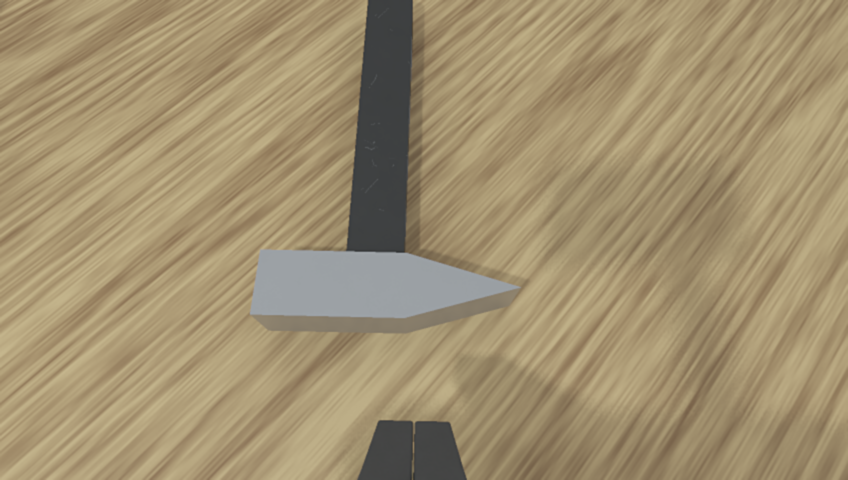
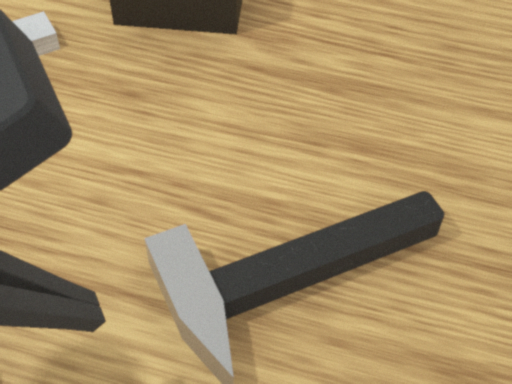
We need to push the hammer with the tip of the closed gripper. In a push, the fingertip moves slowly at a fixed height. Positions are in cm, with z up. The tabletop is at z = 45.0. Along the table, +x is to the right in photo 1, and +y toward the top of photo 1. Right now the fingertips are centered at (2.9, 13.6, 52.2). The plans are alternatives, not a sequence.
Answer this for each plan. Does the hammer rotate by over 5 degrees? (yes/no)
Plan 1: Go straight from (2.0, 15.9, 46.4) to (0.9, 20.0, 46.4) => no
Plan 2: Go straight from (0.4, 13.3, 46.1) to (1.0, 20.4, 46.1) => no
